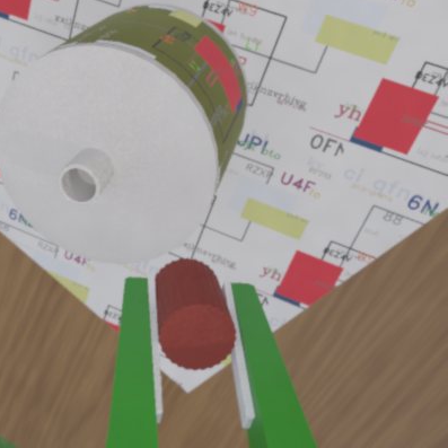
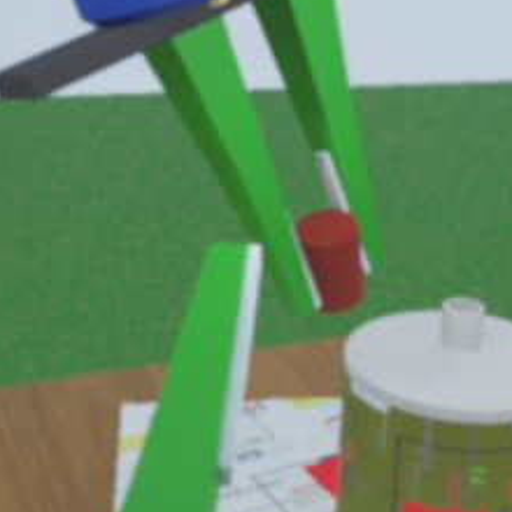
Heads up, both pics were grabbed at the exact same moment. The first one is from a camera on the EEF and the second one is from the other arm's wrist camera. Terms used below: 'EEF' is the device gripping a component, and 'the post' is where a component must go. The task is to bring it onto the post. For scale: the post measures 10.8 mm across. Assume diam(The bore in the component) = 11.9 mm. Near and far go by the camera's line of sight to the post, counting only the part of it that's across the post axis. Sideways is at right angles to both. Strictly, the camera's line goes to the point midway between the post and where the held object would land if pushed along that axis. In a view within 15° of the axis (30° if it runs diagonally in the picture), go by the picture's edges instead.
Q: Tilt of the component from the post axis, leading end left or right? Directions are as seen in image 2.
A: Right
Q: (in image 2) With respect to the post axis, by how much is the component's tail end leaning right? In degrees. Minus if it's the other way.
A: -7
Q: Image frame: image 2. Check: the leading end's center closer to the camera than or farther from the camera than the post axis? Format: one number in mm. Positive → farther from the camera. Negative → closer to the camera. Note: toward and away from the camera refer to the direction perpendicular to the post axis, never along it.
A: -9
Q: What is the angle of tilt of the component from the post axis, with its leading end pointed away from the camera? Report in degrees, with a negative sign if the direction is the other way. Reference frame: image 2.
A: +20
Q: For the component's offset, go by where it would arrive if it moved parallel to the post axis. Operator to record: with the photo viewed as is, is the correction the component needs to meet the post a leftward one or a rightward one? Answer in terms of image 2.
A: Rightward
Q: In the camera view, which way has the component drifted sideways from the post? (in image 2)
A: To the left
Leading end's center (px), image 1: (185, 288)
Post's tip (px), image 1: (78, 185)
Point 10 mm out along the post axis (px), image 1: (62, 204)
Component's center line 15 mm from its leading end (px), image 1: (194, 323)
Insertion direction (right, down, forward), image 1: [0.35, -0.41, 0.84]
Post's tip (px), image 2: (463, 305)
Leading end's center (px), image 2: (334, 292)
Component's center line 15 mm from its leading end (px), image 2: (328, 245)
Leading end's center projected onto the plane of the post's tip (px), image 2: (333, 308)
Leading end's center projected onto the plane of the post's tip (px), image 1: (189, 278)
